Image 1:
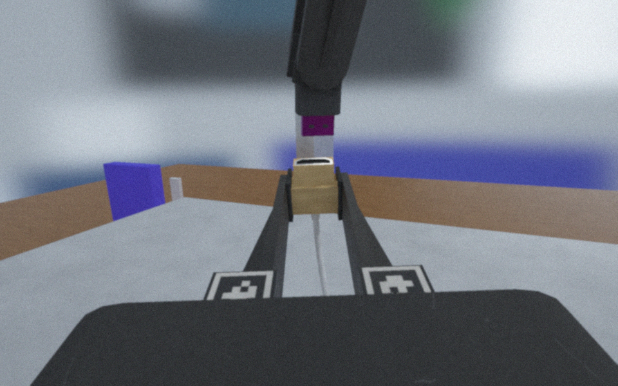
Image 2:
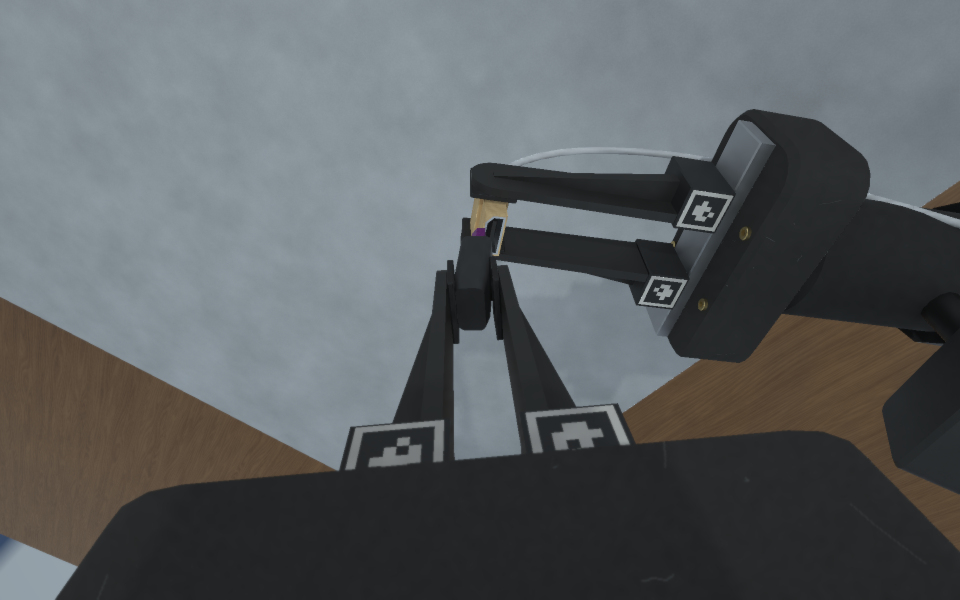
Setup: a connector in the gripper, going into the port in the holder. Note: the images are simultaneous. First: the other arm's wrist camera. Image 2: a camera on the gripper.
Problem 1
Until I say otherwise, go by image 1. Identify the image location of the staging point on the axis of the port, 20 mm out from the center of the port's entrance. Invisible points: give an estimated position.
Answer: (311, 116)
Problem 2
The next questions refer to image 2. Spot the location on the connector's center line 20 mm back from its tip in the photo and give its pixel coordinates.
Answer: (475, 278)
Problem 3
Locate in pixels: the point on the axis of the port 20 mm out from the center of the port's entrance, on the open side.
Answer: (496, 269)
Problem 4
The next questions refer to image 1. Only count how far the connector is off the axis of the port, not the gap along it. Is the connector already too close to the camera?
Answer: No
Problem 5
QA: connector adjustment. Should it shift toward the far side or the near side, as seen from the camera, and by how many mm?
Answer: Near side, 5.5 mm
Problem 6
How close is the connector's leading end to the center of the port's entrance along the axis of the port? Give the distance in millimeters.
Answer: 9.9 mm
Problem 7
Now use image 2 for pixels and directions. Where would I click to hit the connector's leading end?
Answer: (479, 245)
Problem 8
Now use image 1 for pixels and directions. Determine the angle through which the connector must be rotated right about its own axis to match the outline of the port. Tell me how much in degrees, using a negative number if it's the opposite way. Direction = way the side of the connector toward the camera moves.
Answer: -13
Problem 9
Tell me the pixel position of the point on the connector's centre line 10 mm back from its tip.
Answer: (317, 111)
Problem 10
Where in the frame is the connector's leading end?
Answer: (317, 135)
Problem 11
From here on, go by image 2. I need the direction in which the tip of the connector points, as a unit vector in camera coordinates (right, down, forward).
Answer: [0.07, -0.61, 0.79]
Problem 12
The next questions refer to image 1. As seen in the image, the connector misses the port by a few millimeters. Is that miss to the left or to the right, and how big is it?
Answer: To the right, 2.0 mm
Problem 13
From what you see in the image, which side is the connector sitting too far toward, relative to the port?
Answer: The right
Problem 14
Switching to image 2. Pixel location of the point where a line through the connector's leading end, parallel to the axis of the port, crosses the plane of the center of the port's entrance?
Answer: (478, 229)
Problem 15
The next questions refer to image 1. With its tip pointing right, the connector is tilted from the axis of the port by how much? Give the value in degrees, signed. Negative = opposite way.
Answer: -3
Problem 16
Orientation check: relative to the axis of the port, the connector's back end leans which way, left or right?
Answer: right
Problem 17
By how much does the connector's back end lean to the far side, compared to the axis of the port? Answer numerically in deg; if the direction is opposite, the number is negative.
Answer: +8
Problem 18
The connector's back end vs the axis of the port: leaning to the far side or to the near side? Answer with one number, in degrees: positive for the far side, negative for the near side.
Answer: +8
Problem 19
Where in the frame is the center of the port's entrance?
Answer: (313, 161)
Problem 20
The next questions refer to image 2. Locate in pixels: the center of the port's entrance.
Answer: (492, 235)
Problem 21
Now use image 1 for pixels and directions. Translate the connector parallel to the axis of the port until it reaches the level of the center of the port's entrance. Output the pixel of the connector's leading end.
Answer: (317, 156)
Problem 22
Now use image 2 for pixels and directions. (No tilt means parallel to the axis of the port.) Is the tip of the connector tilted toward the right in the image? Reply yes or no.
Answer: yes
